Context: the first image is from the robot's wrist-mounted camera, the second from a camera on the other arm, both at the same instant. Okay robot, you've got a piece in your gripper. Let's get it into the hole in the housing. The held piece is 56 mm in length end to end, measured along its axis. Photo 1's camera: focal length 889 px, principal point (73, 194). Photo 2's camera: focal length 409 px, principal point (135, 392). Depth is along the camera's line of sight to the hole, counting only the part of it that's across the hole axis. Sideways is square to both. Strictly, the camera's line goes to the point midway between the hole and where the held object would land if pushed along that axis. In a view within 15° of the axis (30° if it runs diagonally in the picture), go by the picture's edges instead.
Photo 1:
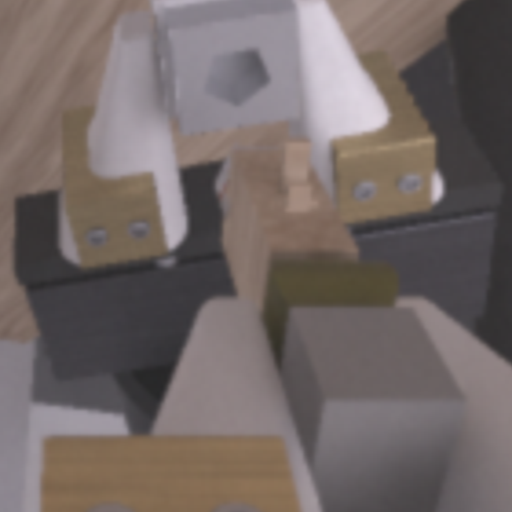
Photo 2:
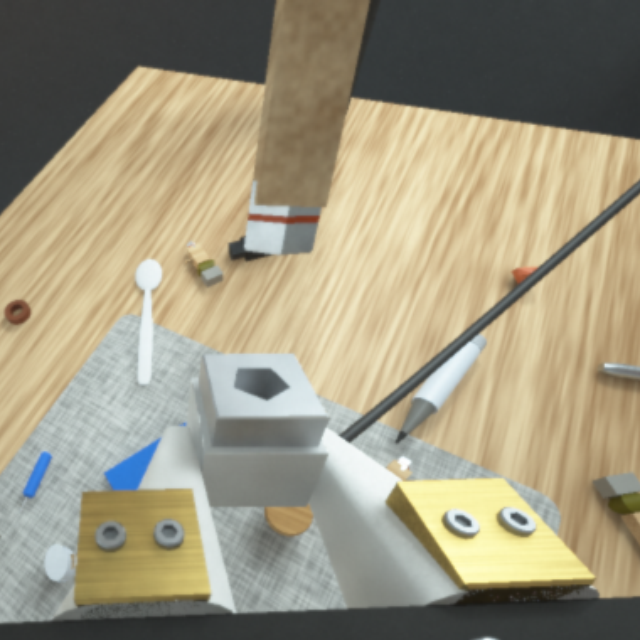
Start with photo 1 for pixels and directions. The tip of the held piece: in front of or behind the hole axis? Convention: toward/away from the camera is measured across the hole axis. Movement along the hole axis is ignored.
In front
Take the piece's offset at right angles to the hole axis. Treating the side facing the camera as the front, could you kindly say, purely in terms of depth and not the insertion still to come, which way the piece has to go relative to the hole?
Toward the back
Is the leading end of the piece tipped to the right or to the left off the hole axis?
Left
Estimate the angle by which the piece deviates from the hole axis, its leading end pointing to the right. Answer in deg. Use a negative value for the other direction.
-3
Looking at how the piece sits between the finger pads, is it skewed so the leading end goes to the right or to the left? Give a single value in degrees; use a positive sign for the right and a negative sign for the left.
1
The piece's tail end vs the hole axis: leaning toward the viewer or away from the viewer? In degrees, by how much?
11° toward
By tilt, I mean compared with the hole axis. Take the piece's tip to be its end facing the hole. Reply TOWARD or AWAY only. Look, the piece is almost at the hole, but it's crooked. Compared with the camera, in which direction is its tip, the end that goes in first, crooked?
AWAY
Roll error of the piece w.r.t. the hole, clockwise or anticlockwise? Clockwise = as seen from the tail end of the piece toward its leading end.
Clockwise
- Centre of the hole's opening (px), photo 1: (236, 77)
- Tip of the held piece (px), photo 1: (252, 172)
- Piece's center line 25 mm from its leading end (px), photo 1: (292, 273)
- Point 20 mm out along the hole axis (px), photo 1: (259, 151)
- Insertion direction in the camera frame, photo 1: [-0.02, -0.63, 0.77]
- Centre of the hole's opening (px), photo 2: (259, 381)
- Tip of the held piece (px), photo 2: (276, 250)
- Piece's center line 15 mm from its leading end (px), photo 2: (295, 137)
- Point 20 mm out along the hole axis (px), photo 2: (282, 284)
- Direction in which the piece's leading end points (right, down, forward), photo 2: [-0.01, 0.89, 0.46]
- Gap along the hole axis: 25.3 mm
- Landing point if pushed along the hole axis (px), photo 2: (248, 379)
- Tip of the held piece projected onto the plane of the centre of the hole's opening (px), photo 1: (224, 74)
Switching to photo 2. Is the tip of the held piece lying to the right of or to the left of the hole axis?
Left
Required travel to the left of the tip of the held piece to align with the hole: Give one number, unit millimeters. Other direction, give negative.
-2.1
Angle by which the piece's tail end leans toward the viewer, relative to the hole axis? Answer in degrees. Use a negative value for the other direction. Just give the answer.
-11
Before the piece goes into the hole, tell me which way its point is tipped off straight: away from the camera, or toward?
Toward
